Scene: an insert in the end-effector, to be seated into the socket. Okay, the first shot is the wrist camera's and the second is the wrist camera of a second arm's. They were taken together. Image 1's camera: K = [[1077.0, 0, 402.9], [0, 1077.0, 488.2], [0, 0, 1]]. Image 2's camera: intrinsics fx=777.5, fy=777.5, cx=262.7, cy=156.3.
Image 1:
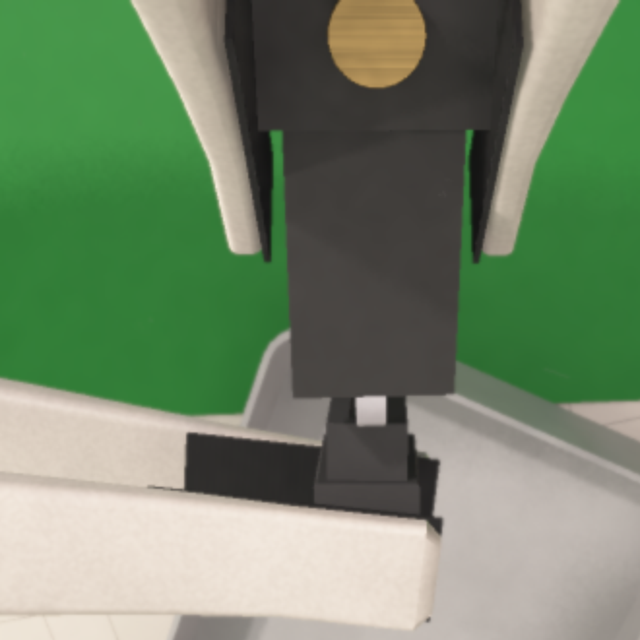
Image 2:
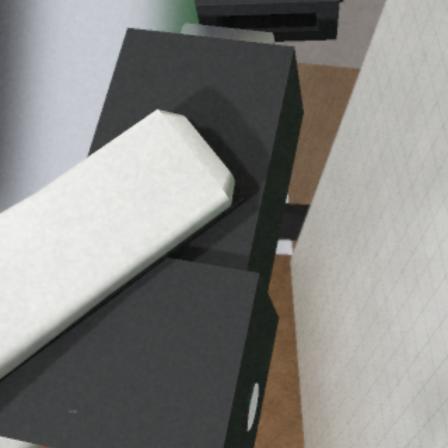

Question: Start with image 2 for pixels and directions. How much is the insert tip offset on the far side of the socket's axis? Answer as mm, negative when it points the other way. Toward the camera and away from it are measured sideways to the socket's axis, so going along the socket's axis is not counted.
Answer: 0.4

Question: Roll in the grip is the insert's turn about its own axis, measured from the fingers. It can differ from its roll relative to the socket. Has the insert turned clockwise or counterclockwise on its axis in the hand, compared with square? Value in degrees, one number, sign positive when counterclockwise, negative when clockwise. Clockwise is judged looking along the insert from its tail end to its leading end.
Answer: 3

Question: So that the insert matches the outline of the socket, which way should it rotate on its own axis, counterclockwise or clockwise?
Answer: clockwise

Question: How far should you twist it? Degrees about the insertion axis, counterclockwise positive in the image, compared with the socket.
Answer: -4

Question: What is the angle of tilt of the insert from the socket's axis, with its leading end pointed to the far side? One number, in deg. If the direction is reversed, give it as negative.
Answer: -1

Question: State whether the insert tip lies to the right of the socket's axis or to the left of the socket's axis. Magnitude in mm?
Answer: 5.3 mm left

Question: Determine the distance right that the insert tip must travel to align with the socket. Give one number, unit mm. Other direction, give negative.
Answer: 5.3

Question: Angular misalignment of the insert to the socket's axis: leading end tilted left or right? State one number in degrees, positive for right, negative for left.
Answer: 12

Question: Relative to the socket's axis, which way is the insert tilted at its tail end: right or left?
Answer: left
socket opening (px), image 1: [368, 402]
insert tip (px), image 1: [368, 402]
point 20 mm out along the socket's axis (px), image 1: [368, 242]
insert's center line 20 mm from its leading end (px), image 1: [368, 242]
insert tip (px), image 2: [230, 34]
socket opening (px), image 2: [268, 23]
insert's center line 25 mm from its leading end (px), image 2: [188, 202]
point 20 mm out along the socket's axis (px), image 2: [271, 156]
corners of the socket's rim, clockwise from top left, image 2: [220, 17], [316, 14], [315, 29], [222, 32]
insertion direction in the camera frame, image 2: [-0.01, -0.92, 0.39]
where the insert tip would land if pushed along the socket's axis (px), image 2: [230, 25]
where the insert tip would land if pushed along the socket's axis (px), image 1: [368, 413]
